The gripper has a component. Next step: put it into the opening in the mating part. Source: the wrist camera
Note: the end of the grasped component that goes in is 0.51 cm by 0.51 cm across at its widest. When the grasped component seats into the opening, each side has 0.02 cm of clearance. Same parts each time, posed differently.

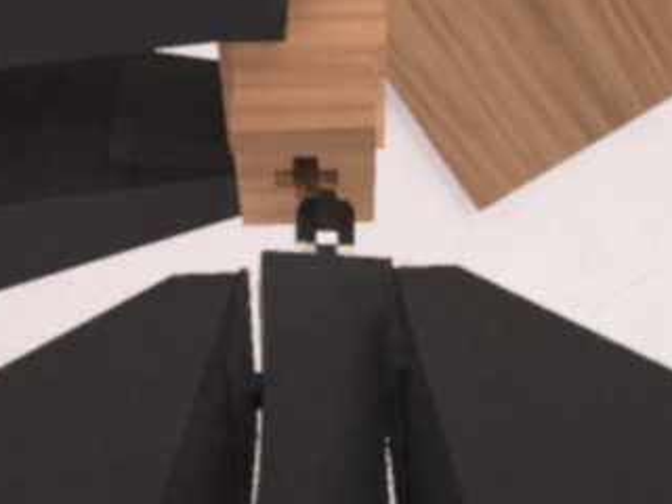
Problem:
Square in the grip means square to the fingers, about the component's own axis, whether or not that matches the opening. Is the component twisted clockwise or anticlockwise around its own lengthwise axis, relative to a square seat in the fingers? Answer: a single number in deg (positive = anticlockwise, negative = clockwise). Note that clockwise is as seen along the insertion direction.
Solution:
-6

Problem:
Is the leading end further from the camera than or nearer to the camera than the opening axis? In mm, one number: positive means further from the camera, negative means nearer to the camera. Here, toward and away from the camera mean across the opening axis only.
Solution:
1

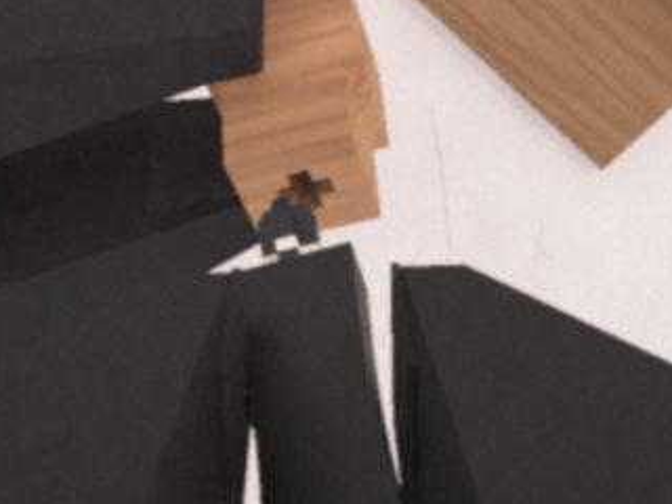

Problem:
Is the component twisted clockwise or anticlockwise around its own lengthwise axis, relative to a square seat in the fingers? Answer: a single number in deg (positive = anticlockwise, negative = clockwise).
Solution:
12

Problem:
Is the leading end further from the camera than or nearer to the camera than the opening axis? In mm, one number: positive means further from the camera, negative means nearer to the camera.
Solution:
-6
